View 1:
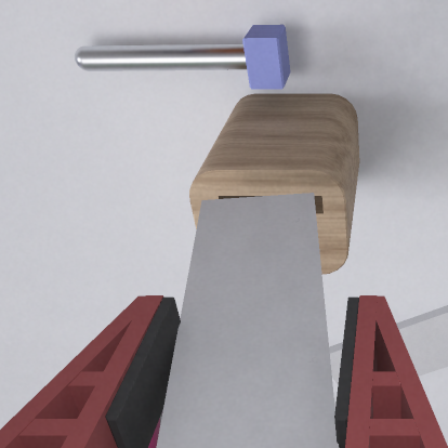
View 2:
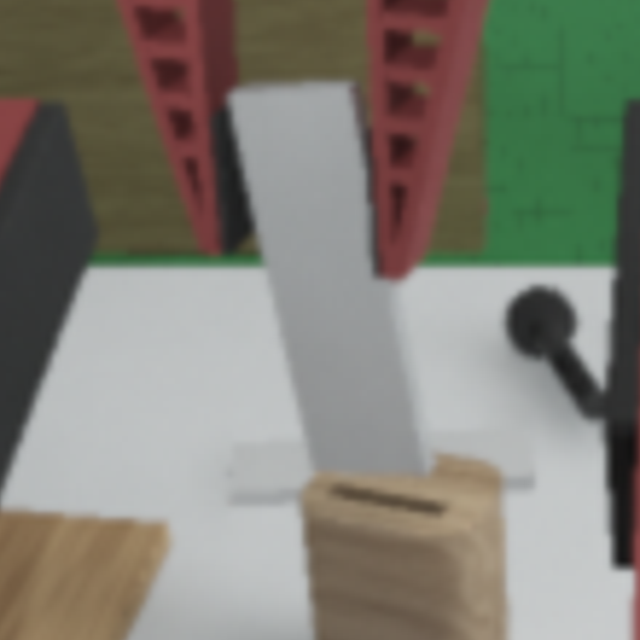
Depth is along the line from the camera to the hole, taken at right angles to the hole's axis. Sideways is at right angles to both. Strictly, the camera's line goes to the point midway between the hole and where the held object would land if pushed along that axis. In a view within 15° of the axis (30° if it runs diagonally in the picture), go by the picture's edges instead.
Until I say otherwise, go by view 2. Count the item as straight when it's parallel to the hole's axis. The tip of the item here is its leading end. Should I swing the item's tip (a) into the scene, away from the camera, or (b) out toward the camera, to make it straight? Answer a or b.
a

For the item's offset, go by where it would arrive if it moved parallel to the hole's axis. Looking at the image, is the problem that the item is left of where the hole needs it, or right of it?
It's left of it.

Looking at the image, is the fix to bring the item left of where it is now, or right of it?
The fix is to bring it right.

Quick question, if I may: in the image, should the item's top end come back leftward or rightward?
It should come back 8° rightward.

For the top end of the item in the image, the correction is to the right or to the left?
right

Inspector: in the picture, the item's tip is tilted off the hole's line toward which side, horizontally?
Right

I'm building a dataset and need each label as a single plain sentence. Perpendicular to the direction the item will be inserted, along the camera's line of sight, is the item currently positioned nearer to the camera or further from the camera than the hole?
It is positioned nearer to the camera.
